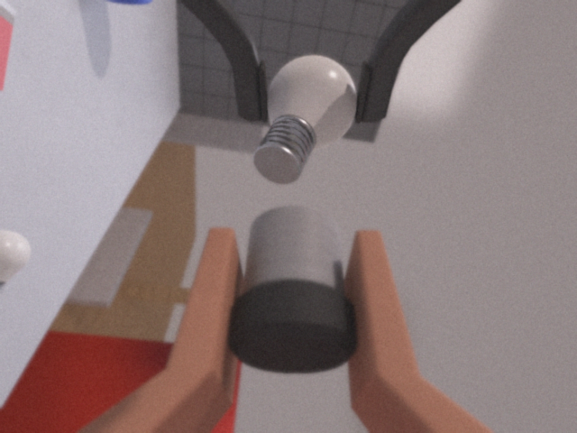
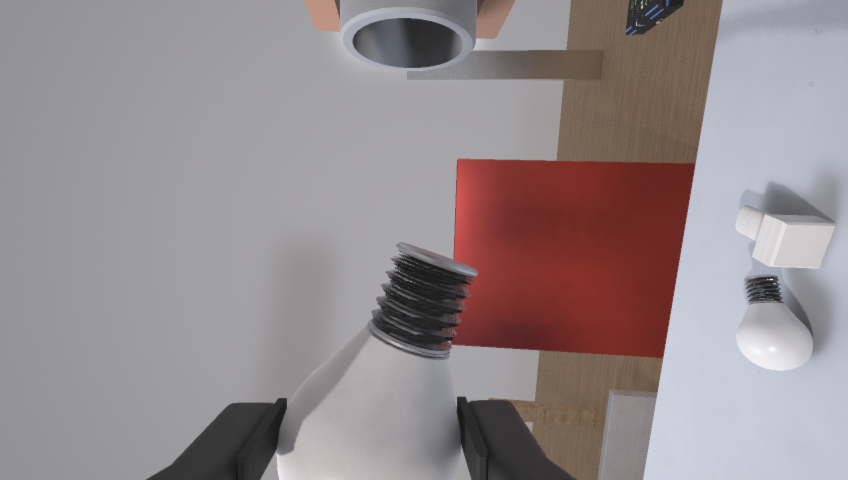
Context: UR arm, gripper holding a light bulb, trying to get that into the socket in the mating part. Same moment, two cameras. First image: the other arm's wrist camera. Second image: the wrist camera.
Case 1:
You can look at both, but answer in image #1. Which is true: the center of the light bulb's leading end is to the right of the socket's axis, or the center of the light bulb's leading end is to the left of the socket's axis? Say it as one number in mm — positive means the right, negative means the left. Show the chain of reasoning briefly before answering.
Leading end at [275, 166], socket at [294, 233]
Gap along the axis ≈ 28.1 mm
Pushed straight in, it lands at [269, 256]
Its miss has a component of 24.0 px to the left
Scale that way ≈ 4.84 px/mm
Offset = 24.0 / 4.84 = 5.0 mm
=> -5.0

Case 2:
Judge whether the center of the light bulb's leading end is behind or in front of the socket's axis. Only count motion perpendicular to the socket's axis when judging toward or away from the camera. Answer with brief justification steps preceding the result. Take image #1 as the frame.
Image #1: leading end at [275, 166], socket at [294, 233]
Image #2: leading end at [438, 255], socket at [408, 46]
Let g be the gap along the axis, d the offset away from image #1's camera, and s the offset to the right in image #1
s ≈ -5.0 mm
In image #1 it looks 17.6 mm out along the axis: 0.81 g - 0.59 d - 0.03 s = 17.6
In image #2 it looks 29.2 mm out along the axis: 0.92 g + 0.4 d + 0.01 s = 29.2
Solving: g = 28.0 mm, d = 8.8 mm
=> behind

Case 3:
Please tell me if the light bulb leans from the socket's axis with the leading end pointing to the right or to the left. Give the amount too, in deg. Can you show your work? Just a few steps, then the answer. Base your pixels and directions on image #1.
Leading end at [275, 166]
30 mm back along its center line: [310, 105]
If it were straight, that would be at [280, 101]
The difference has a component of 30.6 px to the right
At about 3.15 px/mm, that's 30.6 / 3.15 = 9.7 mm
Its tail end leans asin(9.7 / 30) = 19° that way, so its leading end points to the left
=> 19 degrees left
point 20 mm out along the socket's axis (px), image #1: [295, 163]
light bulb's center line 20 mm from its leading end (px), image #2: [394, 375]
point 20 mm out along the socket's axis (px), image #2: [405, 199]
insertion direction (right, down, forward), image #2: [0.02, -1.00, -0.04]
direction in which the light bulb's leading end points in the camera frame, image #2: [0.34, -0.94, -0.03]
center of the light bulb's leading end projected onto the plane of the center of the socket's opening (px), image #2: [441, 72]
